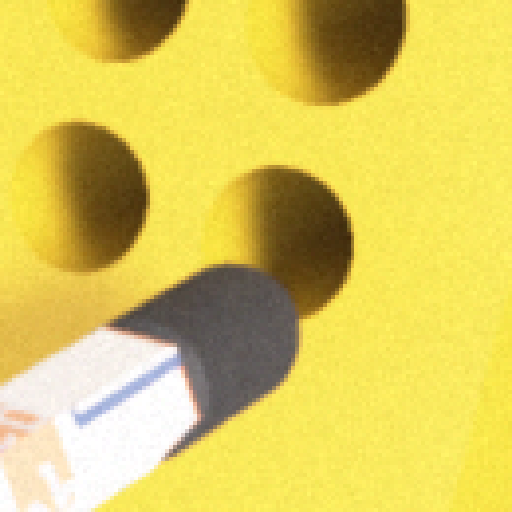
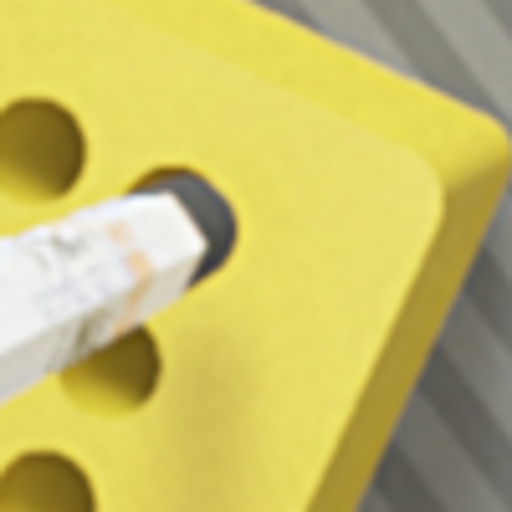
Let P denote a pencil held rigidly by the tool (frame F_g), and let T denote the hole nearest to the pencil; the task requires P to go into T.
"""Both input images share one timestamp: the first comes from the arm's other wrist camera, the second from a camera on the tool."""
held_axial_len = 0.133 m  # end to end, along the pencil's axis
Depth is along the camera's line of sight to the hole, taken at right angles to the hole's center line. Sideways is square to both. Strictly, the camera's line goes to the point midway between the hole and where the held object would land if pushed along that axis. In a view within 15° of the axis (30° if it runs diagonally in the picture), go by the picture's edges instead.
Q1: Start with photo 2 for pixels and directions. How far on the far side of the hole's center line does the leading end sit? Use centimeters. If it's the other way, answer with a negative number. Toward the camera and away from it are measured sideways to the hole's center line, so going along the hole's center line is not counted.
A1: -0.32
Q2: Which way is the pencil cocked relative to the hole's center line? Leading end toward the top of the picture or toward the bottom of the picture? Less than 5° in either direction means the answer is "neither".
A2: neither
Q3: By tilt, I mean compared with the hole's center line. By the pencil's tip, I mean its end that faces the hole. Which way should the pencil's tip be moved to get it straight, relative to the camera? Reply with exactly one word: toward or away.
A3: toward
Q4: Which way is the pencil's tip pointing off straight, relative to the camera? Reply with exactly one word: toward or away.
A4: away
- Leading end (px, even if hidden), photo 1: [239, 328]
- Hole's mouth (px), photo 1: [276, 245]
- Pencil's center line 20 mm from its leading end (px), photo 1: [67, 435]
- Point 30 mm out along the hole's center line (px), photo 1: [14, 374]
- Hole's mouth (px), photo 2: [173, 220]
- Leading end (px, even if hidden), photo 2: [191, 228]
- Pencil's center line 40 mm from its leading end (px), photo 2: [31, 304]
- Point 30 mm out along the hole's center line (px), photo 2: [44, 266]
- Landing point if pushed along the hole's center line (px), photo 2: [213, 220]
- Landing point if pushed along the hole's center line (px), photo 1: [289, 302]
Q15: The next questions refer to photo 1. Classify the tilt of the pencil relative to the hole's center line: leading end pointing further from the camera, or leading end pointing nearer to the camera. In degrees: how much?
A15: Nearer, 1°
